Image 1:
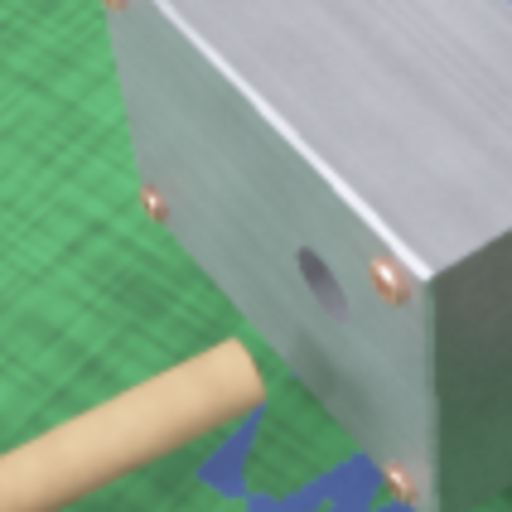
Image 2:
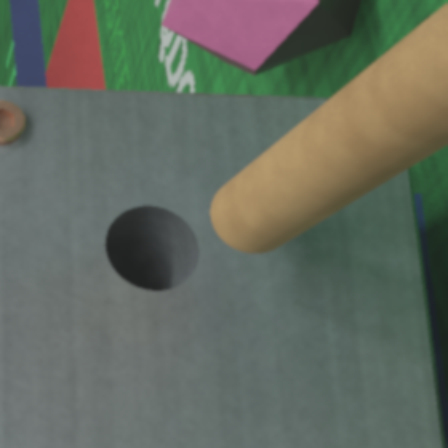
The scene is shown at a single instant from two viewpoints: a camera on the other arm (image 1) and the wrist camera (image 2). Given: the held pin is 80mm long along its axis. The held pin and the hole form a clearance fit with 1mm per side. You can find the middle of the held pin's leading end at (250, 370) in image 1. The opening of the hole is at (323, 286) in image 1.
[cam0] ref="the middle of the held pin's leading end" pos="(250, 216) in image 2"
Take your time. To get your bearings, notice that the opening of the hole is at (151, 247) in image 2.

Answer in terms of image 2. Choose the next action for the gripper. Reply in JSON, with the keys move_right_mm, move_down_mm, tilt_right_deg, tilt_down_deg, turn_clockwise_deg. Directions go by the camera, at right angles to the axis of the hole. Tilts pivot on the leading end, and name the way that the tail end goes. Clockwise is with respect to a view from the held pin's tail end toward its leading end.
{"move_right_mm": -6.7, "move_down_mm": -0.5, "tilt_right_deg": 1, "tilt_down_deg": -5, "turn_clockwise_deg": 0}
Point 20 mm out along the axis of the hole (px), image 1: (175, 377)
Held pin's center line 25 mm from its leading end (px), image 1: (55, 470)
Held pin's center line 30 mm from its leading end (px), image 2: (387, 119)
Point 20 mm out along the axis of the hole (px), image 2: (213, 181)
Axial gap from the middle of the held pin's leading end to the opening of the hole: 10.8 mm
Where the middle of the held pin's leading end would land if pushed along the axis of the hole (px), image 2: (214, 250)
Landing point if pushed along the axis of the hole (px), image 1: (327, 322)
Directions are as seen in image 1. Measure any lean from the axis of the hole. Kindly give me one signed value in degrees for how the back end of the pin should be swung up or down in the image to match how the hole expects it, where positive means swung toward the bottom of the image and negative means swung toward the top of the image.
+4.7°
